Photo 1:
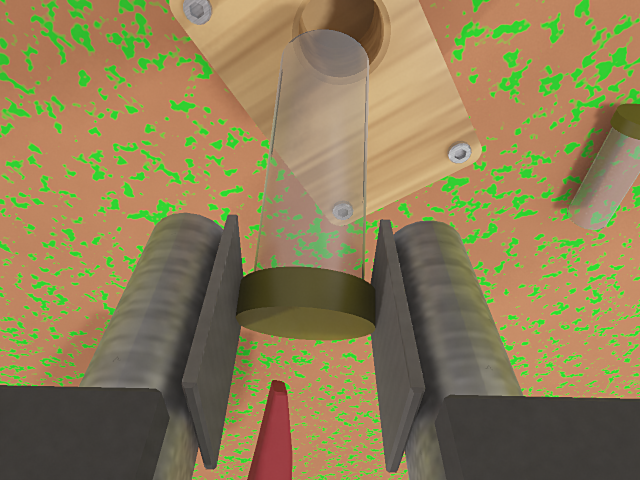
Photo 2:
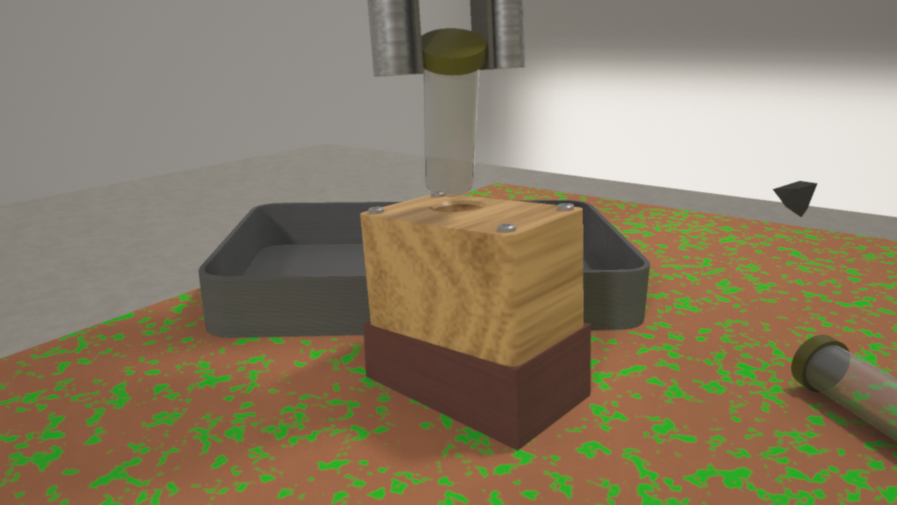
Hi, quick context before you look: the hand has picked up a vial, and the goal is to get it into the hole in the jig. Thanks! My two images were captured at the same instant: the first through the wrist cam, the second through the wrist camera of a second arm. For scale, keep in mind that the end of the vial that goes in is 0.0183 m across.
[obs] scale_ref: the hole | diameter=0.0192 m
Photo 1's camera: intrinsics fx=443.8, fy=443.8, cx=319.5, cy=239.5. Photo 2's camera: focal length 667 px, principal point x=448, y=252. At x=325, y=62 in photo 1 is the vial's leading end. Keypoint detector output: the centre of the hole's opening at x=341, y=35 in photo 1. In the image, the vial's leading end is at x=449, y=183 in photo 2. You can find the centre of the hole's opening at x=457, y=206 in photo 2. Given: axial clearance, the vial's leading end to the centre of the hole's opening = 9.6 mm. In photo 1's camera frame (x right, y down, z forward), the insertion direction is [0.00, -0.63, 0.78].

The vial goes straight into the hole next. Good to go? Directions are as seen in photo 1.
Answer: No. Tilt the vial's back end 6 deg to the right and 26 deg nearer to the camera, pivoting on its tip. Shift the vial 3.9 mm to the right and 2.4 mm nearer to the camera. Then push it straight in.
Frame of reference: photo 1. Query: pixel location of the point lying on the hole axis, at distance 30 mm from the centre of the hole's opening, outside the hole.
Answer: x=348, y=84
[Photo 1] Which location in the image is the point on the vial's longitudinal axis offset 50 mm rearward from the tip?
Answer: x=307, y=293
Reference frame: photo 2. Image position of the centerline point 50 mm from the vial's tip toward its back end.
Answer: x=451, y=58
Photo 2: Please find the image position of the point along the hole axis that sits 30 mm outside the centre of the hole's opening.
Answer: x=453, y=126
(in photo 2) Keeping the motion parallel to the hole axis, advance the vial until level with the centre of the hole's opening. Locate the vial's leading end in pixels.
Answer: x=450, y=208
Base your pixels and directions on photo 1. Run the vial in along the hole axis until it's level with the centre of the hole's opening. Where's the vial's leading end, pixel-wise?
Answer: x=324, y=49
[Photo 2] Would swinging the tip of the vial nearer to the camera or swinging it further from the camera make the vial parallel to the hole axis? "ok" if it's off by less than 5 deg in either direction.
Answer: nearer
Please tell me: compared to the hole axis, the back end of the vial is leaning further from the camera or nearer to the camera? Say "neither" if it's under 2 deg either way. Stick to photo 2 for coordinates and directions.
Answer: nearer
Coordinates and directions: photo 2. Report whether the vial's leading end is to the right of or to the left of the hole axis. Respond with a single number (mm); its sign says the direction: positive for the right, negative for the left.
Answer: -2.7
